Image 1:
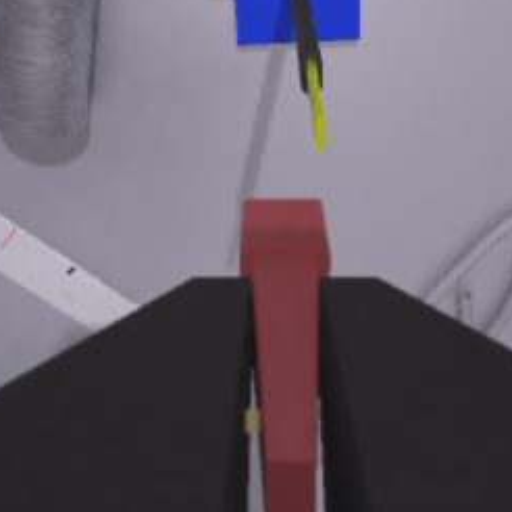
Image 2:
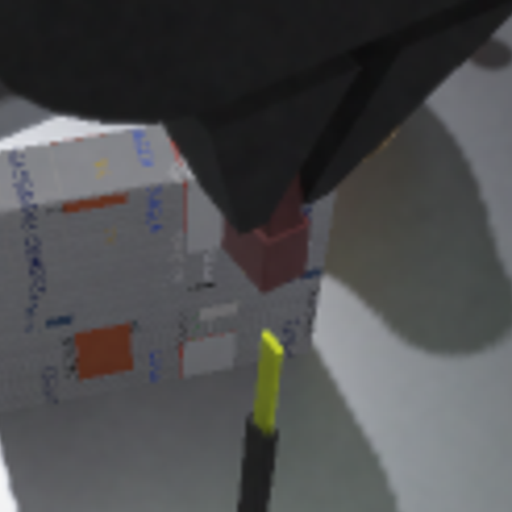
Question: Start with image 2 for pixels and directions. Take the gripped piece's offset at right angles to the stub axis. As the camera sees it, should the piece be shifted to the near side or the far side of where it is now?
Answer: the far side
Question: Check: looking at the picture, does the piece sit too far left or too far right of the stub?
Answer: Too far left
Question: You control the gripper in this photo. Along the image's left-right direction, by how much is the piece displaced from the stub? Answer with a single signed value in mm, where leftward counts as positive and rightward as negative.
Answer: +3 mm
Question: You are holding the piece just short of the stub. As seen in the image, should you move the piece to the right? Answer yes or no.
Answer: Yes
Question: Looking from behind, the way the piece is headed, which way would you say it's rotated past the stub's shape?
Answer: Clockwise.
